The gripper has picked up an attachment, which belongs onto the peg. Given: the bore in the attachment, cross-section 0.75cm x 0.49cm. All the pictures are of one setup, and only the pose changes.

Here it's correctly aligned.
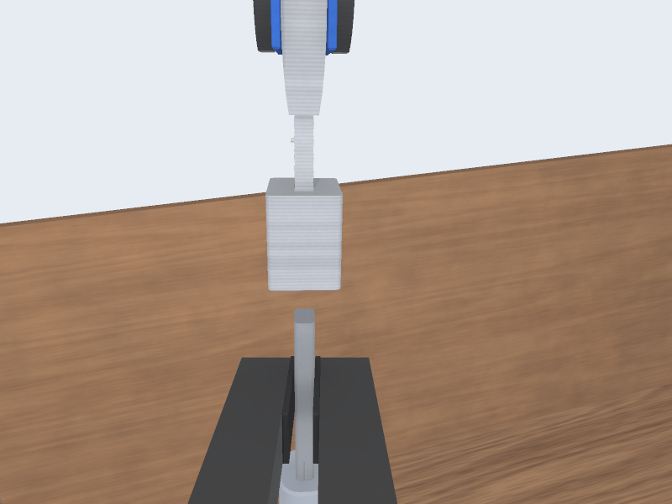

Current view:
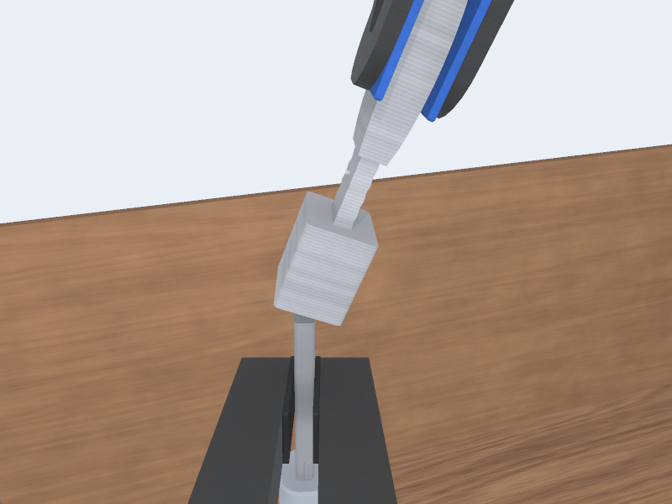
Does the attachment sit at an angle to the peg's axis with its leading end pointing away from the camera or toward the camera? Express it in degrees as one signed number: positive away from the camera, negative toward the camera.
8.3

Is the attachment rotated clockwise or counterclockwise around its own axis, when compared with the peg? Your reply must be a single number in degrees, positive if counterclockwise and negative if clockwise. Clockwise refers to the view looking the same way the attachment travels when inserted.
0.0

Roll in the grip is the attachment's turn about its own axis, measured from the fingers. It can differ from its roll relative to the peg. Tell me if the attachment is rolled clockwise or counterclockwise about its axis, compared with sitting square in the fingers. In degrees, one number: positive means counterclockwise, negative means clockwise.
0.0

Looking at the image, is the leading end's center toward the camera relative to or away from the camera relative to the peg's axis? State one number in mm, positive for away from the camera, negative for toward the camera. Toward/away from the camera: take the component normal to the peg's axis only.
-1

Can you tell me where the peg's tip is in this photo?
[304, 315]

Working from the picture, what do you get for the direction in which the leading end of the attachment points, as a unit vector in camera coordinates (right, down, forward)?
[-0.36, 0.84, 0.41]

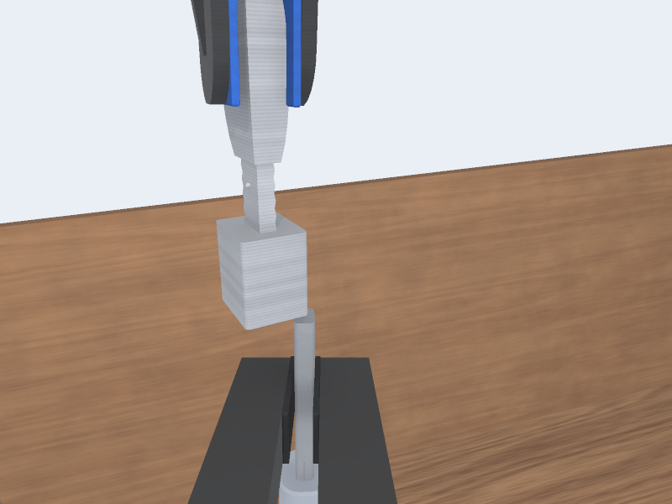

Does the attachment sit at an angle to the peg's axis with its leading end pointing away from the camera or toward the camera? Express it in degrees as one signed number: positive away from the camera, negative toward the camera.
1.3

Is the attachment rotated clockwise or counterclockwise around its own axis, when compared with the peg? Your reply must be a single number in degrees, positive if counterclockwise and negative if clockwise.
25.2

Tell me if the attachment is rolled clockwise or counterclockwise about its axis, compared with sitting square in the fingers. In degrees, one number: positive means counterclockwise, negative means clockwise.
8.9

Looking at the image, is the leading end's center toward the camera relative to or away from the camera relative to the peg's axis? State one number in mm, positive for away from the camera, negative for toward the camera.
4

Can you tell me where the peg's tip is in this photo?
[304, 315]

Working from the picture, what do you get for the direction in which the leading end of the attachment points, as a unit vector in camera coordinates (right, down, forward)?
[-0.01, 0.94, 0.35]
